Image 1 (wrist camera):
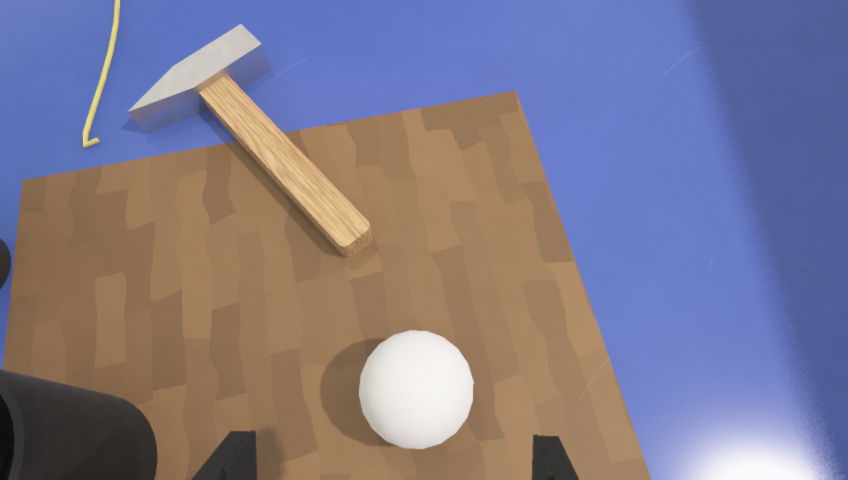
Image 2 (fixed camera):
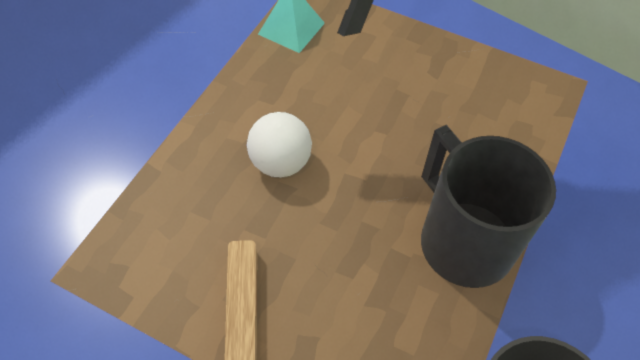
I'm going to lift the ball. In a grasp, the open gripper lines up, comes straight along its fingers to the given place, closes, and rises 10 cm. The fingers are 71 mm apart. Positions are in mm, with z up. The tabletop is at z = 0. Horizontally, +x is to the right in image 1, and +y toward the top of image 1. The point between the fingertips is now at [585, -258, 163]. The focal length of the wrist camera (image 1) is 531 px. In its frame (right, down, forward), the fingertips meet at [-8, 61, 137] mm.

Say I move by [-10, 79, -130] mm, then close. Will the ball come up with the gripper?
No

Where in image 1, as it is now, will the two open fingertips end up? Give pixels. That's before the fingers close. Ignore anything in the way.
[329, 313] and [460, 315]

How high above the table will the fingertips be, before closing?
33 mm

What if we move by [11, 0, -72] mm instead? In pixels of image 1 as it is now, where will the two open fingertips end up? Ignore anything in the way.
[343, 472] and [528, 475]

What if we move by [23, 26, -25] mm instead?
[361, 385] and [584, 388]

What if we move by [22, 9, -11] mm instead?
[349, 439] and [600, 443]

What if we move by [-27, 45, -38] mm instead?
[228, 334] and [426, 337]

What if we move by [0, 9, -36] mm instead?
[294, 441] and [510, 445]

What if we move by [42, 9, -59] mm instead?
[423, 444] and [617, 447]

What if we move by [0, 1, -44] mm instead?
[297, 468] and [508, 472]
